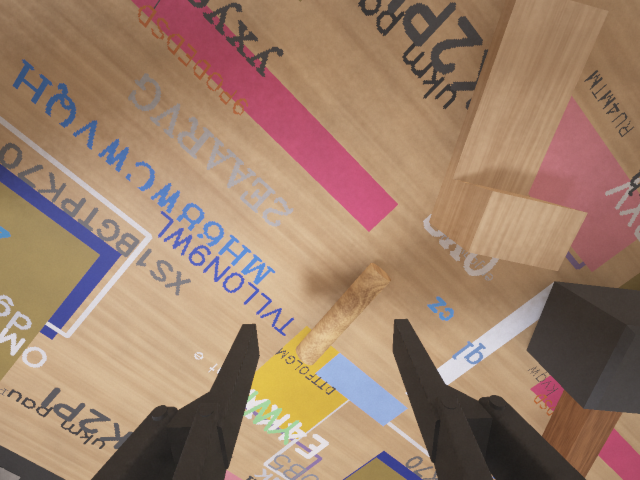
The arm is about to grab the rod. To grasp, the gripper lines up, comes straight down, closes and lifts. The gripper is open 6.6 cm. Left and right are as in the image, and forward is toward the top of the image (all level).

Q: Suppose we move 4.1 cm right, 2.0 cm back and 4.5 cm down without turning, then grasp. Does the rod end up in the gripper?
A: No

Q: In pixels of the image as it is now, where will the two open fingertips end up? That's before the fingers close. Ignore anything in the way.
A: (336, 321) and (438, 318)

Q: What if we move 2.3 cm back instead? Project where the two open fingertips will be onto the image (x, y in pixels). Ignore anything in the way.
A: (260, 378) and (389, 374)

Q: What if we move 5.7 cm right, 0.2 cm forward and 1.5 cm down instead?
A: (370, 318) and (494, 314)

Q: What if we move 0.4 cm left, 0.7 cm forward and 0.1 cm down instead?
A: (250, 326) and (386, 322)

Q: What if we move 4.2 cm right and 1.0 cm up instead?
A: (346, 353) and (490, 349)

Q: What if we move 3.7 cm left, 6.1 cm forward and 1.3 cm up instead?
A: (145, 226) and (317, 220)

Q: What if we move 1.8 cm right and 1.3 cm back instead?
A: (296, 361) and (427, 357)

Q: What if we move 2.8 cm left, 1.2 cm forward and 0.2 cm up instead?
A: (196, 322) and (336, 317)

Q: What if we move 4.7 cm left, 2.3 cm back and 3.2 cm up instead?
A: (132, 437) and (293, 432)
